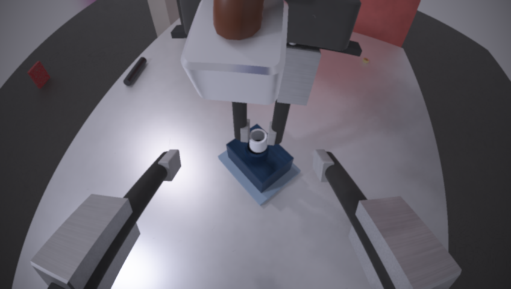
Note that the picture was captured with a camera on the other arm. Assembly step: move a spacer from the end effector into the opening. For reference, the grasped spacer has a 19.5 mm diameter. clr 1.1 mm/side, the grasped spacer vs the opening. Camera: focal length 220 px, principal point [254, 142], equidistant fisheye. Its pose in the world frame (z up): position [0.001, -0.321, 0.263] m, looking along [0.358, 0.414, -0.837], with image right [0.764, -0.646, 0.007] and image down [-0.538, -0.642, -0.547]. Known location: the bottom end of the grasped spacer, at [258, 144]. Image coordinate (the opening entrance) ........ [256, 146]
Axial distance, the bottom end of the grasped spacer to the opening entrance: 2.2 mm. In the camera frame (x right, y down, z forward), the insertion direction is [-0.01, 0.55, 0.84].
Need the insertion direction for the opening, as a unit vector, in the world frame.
[0.00, 0.00, -1.00]
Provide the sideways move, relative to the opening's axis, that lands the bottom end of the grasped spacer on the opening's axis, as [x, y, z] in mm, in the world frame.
[-1.7, 0.9, 0.0]
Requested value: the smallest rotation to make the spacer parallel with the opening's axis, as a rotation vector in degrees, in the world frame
[2, 2, 0]
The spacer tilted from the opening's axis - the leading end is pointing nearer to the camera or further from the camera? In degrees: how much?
0°
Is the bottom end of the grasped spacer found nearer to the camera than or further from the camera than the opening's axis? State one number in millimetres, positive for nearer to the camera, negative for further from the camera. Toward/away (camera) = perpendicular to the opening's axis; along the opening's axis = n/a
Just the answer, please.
-0.5
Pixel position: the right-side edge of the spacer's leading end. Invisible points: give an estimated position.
[267, 145]
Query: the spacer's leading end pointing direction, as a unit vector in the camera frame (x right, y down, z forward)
[0.04, 0.55, 0.83]
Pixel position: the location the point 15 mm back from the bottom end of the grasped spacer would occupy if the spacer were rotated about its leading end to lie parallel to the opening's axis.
[258, 137]
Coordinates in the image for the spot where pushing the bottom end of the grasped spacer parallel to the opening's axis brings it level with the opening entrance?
[258, 145]
